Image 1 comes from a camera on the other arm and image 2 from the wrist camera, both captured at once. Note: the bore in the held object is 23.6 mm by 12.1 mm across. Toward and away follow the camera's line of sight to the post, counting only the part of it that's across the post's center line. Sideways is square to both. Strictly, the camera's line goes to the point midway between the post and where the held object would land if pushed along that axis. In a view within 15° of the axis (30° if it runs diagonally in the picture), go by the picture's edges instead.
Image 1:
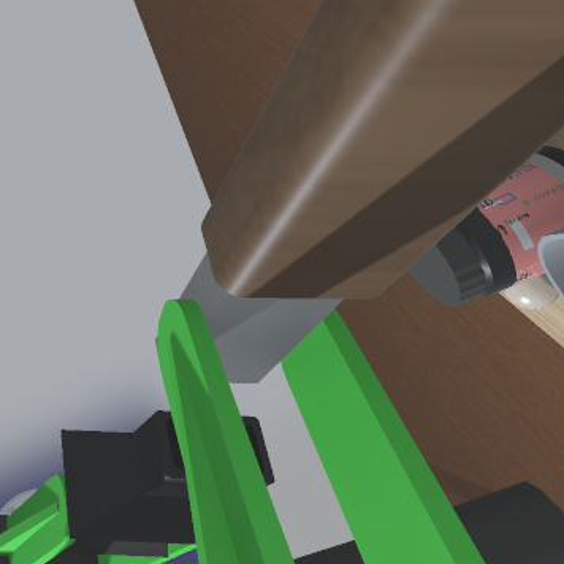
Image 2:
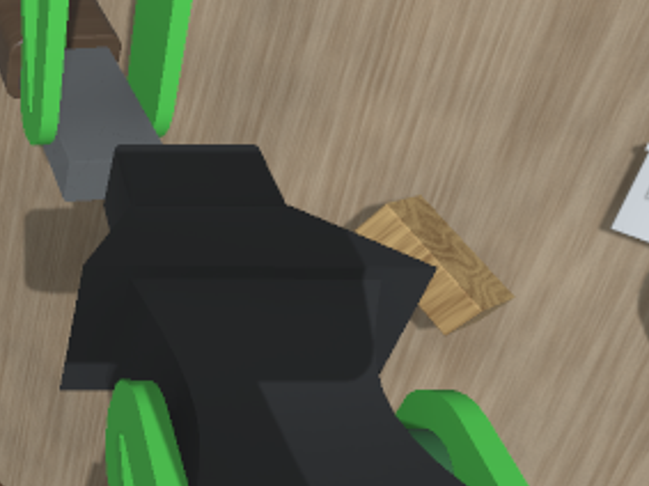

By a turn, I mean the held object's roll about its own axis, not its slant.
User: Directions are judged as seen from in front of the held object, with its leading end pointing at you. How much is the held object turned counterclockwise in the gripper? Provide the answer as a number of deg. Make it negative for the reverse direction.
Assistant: -1.9

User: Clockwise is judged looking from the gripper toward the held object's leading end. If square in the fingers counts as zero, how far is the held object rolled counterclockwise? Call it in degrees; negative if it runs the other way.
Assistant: 1.9

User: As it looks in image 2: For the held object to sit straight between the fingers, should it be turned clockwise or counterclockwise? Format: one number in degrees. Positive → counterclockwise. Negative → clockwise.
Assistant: -1.9

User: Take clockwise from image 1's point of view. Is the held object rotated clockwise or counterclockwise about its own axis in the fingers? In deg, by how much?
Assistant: 1.9° clockwise
